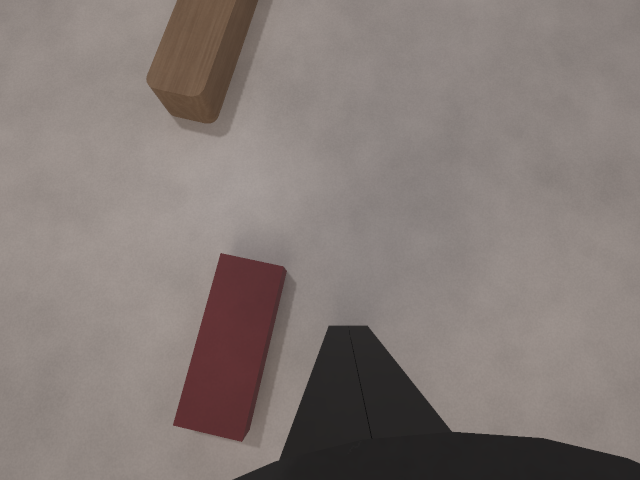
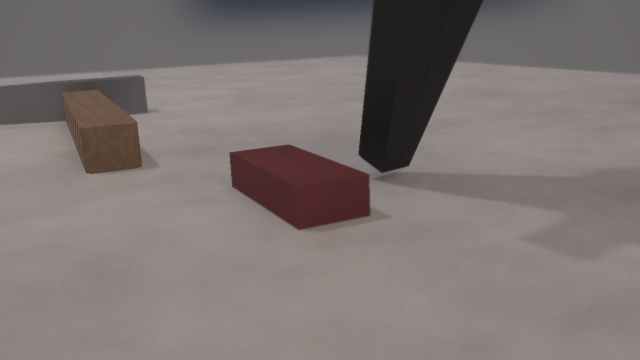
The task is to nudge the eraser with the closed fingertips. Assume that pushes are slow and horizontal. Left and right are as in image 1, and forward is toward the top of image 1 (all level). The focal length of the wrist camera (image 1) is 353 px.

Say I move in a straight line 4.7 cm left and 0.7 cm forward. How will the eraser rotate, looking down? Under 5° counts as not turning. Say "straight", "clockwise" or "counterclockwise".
counterclockwise
